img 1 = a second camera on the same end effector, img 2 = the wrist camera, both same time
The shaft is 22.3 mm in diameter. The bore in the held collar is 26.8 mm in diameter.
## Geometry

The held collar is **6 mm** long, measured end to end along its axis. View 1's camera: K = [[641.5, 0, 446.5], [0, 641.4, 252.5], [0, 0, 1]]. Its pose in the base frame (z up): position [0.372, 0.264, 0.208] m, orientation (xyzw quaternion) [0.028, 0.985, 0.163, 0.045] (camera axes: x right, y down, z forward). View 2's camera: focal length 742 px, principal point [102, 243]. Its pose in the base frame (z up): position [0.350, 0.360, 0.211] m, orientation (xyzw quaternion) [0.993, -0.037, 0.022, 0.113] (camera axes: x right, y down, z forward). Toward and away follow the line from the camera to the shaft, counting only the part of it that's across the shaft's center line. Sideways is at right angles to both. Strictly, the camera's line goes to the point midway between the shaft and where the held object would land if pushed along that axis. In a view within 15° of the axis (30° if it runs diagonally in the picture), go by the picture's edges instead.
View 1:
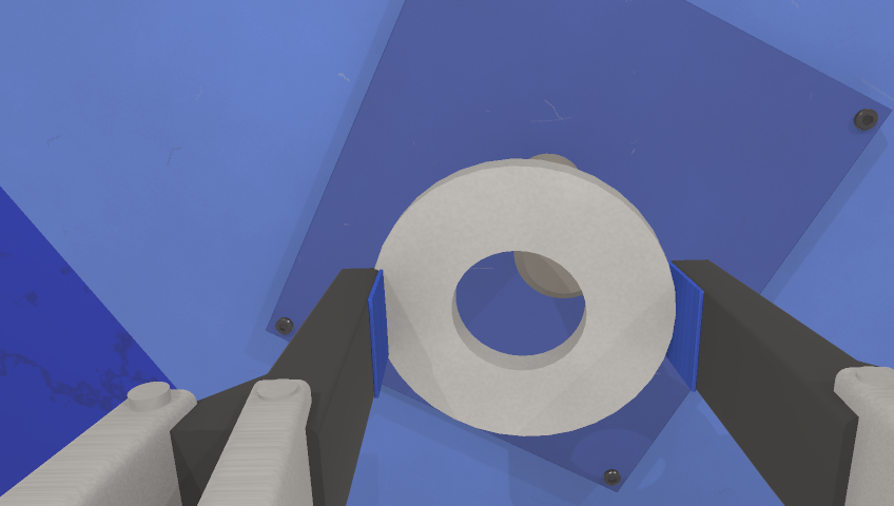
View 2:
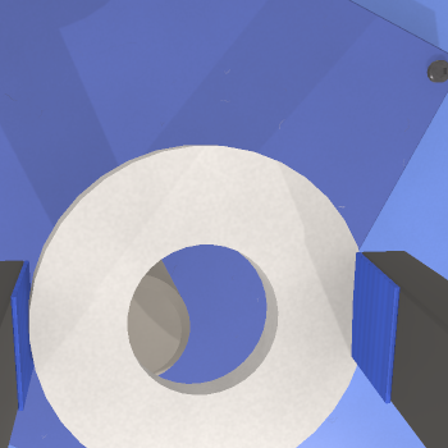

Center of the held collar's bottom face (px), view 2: [195, 312]
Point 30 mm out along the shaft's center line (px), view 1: [582, 311]
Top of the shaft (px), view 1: [565, 254]
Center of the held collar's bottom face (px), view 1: [519, 300]
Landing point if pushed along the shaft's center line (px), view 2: [186, 297]

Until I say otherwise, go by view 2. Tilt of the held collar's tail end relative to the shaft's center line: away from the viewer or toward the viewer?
Toward
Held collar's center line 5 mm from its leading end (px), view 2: [202, 319]
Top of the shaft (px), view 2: [134, 332]

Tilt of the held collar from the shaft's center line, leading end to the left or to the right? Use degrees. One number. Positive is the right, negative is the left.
-6
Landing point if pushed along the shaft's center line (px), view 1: [518, 282]
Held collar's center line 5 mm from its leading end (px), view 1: [518, 311]
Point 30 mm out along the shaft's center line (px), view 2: [153, 397]

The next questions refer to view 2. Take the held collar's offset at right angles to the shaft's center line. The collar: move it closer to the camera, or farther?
Farther

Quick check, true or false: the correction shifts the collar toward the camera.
False
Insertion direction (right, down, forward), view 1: [0.08, -0.32, 0.94]
